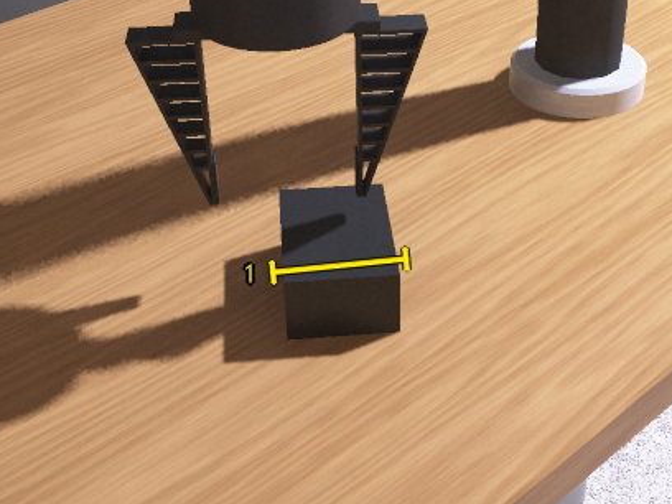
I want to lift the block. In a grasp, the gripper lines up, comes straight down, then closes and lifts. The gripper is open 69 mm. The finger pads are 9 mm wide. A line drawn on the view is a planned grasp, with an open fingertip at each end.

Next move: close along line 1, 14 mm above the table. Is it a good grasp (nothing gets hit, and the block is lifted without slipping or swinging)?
Yes.
